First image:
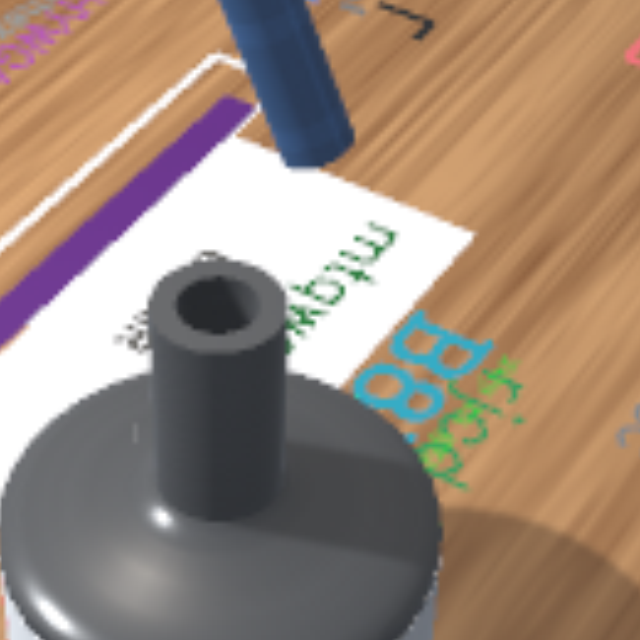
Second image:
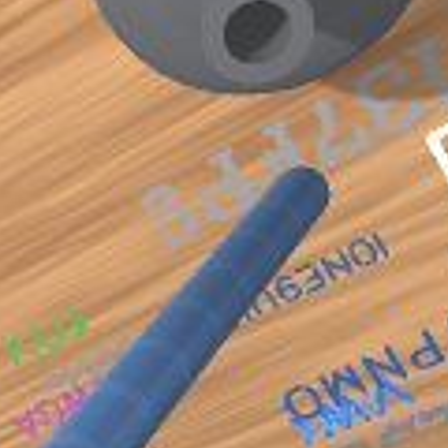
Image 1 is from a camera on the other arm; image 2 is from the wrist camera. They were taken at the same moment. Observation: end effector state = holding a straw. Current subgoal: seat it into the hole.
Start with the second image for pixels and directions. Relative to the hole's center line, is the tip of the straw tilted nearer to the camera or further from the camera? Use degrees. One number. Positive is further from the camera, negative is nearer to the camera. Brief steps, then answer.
Tip at (300, 195)
50 mm back along its center line: (209, 306)
If it were straight, that would be at (306, 389)
The difference has a component of 75.5 px nearer to the camera
At about 6.28 px/mm, that's 75.5 / 6.28 = 12.0 mm
Its tail end leans asin(12.0 / 50) = 14° that way, so its tip points further from the camera
So: 14

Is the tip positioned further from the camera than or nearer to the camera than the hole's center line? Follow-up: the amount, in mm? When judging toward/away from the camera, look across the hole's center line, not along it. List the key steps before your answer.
The second image: tip at (300, 195), hole at (257, 32)
The first image: tip at (318, 146), hole at (218, 304)
Let g be the gap along the axis, d the offset away from the second image's camera, and s the offset to the right in the second image
s ≈ 6.2 mm
In the second image it looks 24.1 mm out along the axis: 0.42 g + 0.91 d - 0.02 s = 24.1
In the first image it looks 18.0 mm out along the axis: 0.74 g - 0.58 d + 0.33 s = 18.0
Solving: g = 31.2 mm, d = 12.2 mm
So: Further, 12.2 mm

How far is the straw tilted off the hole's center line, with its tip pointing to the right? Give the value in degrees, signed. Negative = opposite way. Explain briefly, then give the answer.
Tip at (300, 195)
50 mm back along its center line: (209, 306)
If it were straight, that would be at (306, 389)
The difference has a component of 95.2 px to the left
At about 7.85 px/mm, that's 95.2 / 7.85 = 12.1 mm
Its tail end leans asin(12.1 / 50) = 14° that way, so its tip points to the right
So: 14
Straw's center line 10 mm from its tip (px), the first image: (290, 74)
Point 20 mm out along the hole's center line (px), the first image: (217, 181)
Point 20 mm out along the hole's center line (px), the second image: (257, 90)
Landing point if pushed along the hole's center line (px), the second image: (297, 98)
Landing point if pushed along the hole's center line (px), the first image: (311, 345)
